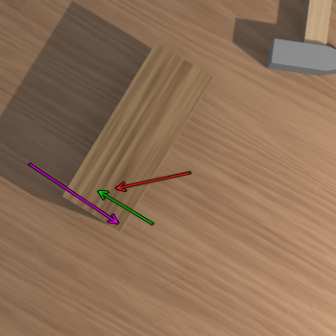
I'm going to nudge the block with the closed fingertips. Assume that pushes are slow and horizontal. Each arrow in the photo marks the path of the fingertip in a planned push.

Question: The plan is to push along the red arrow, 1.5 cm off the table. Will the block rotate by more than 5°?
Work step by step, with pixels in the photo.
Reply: The push goes from [189, 172] to [117, 188].
In the photo, it goes mostly left.
The center of mass is at [138, 138].
The push's line passes below the center of mass.
Pushing left, below the center of mass, turns it clockwise.
Answer: Yes.
